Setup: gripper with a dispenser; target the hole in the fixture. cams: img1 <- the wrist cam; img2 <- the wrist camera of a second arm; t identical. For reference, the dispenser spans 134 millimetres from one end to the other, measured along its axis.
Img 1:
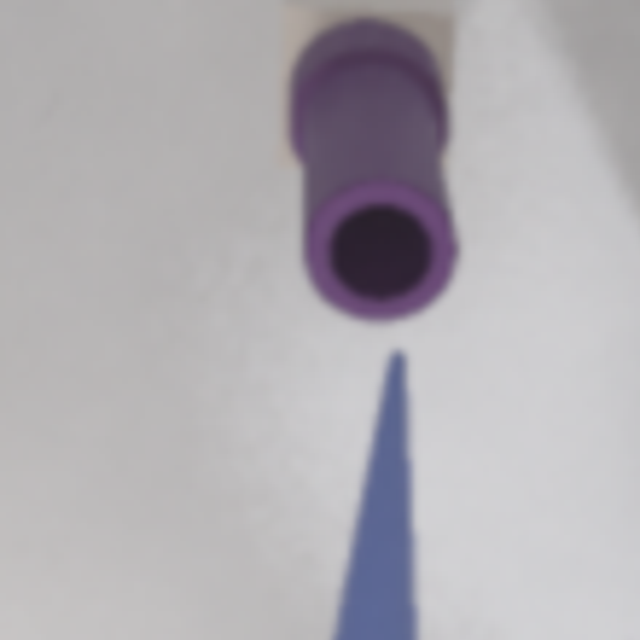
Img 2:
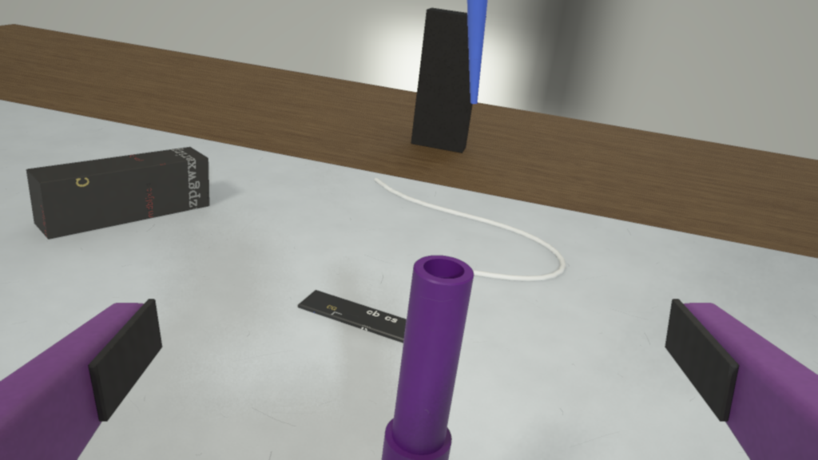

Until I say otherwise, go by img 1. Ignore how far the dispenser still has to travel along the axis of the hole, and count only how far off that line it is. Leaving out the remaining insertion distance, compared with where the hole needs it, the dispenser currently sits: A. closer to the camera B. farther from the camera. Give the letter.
A

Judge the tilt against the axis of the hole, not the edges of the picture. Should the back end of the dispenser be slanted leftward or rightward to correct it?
It should be slanted rightward.

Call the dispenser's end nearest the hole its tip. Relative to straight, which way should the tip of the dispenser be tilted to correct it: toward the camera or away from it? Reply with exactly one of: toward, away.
away

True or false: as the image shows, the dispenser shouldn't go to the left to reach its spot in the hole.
False

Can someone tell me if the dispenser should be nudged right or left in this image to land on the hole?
It should be nudged left.

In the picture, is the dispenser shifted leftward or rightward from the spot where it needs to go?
It's shifted rightward.
